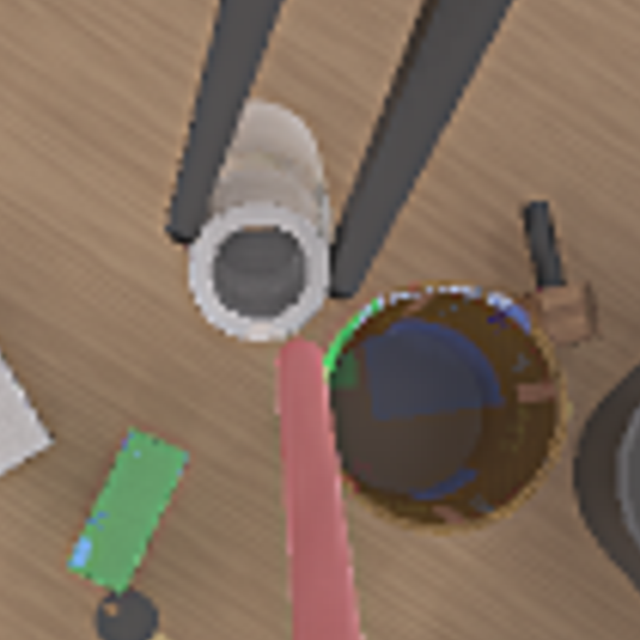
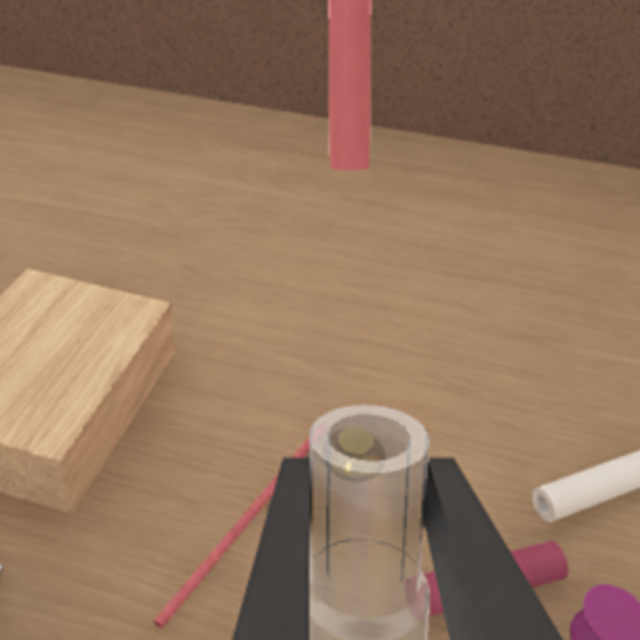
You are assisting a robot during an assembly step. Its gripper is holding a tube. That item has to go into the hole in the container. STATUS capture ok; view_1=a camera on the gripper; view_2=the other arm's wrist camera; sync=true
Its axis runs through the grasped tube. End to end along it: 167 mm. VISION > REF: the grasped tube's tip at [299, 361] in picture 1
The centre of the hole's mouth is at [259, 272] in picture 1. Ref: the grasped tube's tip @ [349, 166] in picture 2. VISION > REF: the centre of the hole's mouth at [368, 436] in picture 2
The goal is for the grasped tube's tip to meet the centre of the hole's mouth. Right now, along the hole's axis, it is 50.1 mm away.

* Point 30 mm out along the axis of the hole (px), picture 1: [262, 321]
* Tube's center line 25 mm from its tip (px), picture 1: [306, 426]
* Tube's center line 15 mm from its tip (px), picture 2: [349, 69]
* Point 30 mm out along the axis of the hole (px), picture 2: [373, 282]
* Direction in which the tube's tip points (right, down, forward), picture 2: [0.02, 0.96, 0.27]
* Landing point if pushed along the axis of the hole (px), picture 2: [344, 440]
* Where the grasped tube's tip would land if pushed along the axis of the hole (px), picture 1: [289, 274]
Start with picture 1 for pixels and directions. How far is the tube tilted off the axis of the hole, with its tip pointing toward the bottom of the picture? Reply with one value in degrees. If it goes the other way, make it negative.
-3
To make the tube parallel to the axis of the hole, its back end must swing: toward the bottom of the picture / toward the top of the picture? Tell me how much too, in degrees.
Up, 3 degrees
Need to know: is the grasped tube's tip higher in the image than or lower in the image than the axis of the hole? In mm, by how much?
0 mm
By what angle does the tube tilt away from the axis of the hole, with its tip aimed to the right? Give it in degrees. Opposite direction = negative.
0
